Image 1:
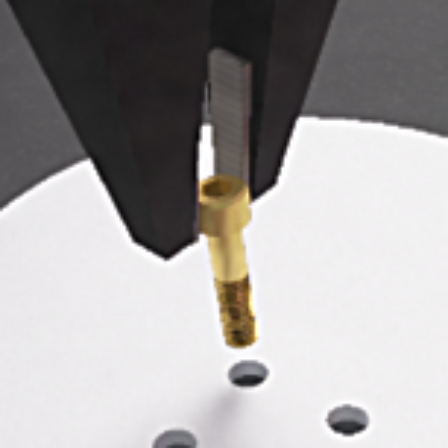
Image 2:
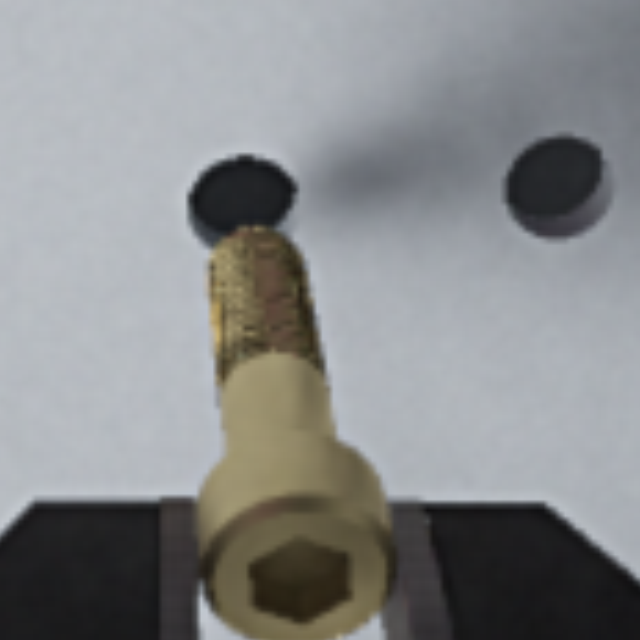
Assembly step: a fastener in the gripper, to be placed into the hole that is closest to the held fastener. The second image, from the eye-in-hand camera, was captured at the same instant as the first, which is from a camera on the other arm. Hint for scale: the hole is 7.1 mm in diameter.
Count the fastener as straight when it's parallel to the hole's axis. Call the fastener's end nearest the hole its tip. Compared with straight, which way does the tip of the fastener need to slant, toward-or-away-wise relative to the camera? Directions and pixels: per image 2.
Away from the camera
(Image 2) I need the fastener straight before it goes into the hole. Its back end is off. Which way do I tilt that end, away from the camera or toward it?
Toward the camera.
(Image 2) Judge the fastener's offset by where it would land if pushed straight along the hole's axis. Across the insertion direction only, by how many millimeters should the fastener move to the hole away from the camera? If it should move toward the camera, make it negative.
-0.7 mm
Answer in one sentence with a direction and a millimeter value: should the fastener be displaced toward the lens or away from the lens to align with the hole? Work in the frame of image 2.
It should be displaced 0.7 mm toward the lens.
